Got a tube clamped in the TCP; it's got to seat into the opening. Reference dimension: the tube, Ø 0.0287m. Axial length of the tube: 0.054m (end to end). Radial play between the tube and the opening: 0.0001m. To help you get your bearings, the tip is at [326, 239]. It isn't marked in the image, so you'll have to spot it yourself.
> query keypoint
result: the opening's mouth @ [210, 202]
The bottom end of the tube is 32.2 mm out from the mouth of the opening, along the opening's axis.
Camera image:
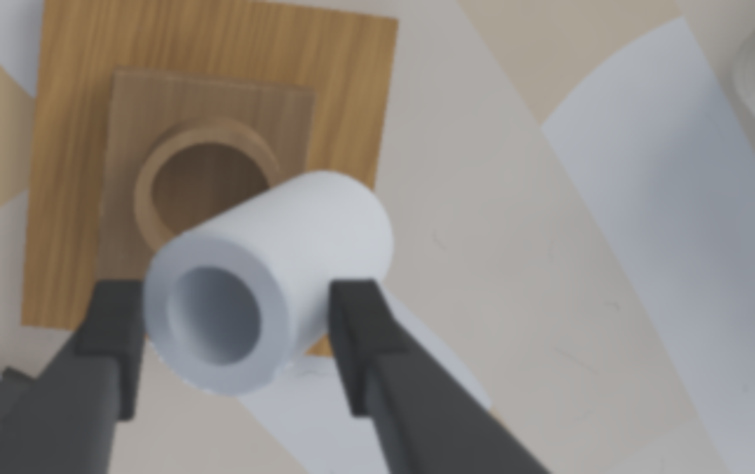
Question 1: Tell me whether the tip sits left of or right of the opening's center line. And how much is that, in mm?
Right, 24.0 mm

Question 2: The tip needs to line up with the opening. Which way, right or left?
Left

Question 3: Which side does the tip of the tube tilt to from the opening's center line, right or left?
Right

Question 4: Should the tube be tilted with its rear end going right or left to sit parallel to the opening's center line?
Right

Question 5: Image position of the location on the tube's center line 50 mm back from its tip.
[224, 309]

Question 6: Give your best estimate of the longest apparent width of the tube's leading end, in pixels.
137 px

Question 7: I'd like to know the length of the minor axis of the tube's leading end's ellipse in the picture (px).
124 px

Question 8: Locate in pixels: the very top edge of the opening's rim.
[210, 142]

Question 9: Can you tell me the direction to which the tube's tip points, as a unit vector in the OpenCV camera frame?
[0.44, -0.30, 0.85]

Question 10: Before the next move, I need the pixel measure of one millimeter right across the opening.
4.3

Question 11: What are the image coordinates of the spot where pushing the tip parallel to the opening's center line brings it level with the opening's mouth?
[311, 202]

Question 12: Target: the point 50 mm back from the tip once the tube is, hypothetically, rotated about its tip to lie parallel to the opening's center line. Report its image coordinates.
[360, 321]

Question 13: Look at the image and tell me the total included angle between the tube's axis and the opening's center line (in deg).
26°
